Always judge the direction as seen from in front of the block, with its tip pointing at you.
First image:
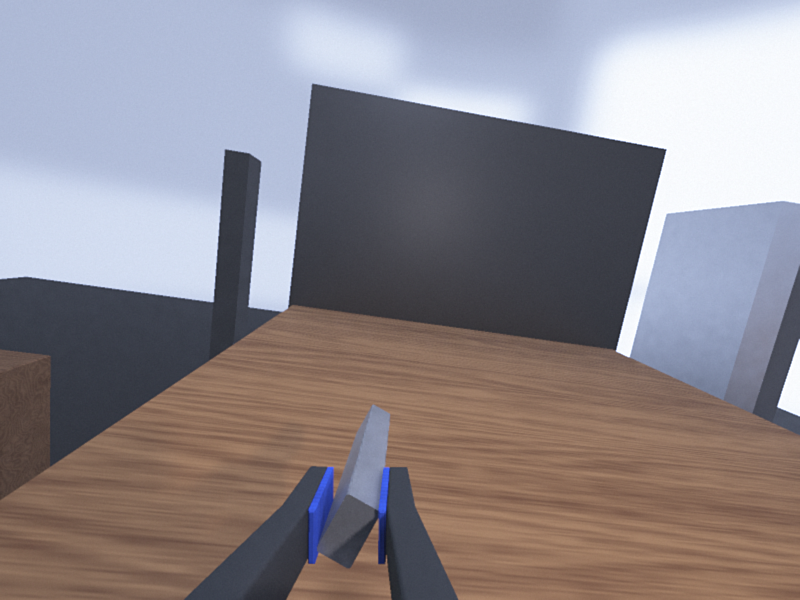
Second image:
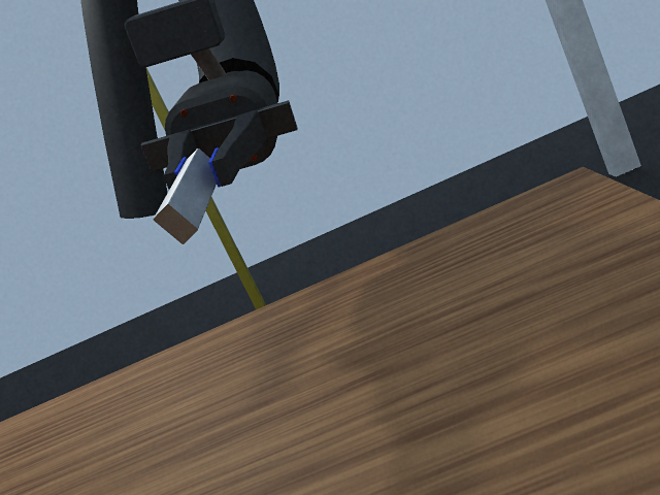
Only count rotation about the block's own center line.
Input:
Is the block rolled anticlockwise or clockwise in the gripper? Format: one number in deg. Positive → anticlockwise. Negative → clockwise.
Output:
29

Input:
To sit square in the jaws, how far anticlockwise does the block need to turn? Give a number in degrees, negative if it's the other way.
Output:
-29
